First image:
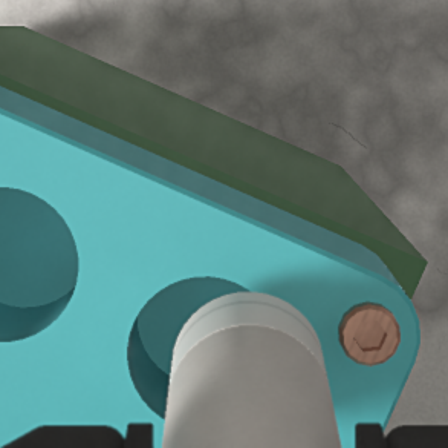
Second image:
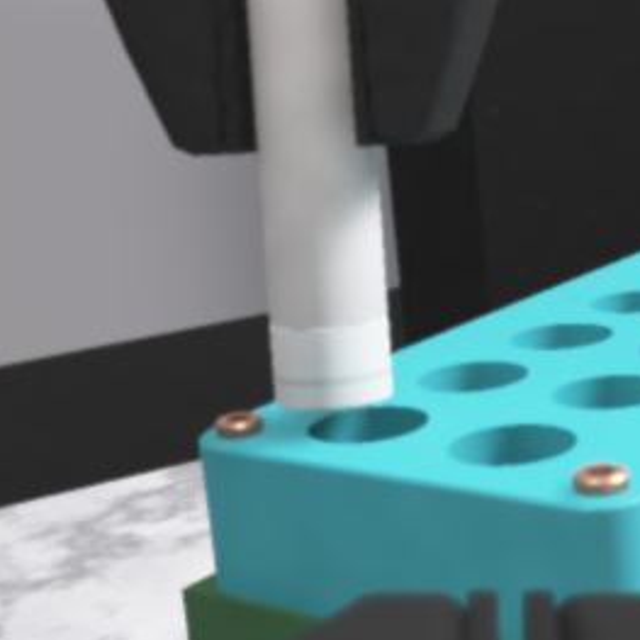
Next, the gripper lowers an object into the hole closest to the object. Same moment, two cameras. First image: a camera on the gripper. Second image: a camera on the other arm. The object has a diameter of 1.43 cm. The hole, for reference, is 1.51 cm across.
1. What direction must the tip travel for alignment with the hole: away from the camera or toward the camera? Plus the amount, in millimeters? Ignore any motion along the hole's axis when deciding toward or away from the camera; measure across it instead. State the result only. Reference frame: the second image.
toward, 1.5 mm
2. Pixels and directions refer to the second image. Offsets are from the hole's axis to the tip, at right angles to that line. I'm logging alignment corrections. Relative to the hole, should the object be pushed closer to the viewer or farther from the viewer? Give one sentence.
It should be pushed closer to the viewer.
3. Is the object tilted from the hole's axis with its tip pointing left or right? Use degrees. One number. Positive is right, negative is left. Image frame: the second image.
-2.2
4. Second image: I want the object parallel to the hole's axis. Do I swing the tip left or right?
right
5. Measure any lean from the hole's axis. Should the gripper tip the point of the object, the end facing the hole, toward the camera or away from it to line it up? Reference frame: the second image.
Away from it
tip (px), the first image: (247, 363)
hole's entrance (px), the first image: (204, 353)
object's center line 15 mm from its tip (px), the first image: (250, 426)
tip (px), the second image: (334, 400)
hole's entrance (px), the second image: (368, 424)
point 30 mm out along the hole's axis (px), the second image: (342, 182)
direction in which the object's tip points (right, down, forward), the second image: [0.06, 1.00, 0.06]
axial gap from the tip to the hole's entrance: 3.1 mm
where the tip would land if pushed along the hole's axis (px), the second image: (336, 424)
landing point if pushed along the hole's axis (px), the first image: (246, 355)
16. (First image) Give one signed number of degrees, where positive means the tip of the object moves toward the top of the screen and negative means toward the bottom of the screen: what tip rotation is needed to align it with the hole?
-5.7
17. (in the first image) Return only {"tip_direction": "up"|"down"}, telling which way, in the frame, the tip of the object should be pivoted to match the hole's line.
{"tip_direction": "down"}
